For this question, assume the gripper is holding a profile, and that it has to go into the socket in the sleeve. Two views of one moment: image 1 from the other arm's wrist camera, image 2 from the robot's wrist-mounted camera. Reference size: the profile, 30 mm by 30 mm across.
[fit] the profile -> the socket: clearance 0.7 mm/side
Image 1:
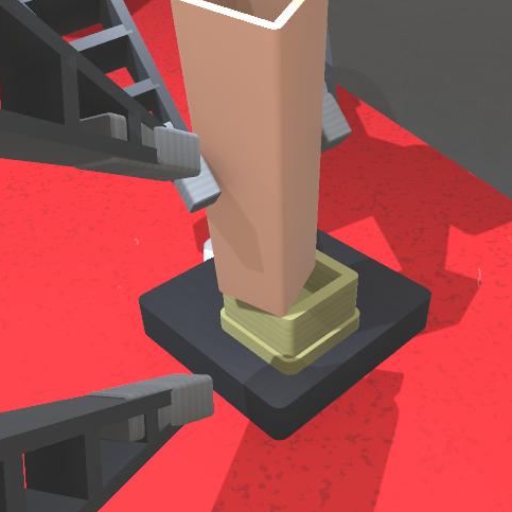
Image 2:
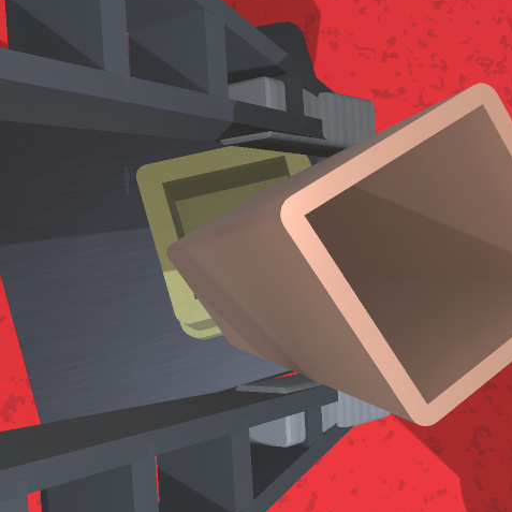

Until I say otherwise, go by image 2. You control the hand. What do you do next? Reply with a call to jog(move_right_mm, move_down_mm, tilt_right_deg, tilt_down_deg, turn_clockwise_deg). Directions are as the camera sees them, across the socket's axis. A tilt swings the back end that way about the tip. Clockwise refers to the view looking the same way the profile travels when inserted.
jog(-3.6, -11.9, -15, -7, 19)

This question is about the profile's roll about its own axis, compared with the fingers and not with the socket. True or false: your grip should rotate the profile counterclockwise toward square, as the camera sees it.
False

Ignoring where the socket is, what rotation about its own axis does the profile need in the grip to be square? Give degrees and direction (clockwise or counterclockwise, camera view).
30° clockwise
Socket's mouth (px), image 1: (290, 274)
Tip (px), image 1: (267, 276)
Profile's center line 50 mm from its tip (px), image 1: (263, 191)
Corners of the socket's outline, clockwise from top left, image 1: (237, 274), (290, 244), (342, 274), (289, 309)
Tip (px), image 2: (251, 267)
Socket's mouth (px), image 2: (241, 225)
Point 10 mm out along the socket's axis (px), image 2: (237, 217)
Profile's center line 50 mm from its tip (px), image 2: (299, 263)
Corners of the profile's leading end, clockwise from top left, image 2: (162, 249), (268, 186), (332, 284), (234, 350)
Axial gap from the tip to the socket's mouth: 6 mm
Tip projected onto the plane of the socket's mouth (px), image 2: (253, 271)
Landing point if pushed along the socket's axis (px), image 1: (268, 287)

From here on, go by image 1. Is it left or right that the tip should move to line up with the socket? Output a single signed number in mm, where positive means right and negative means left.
9

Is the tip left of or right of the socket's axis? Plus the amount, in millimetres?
Left, 9 mm
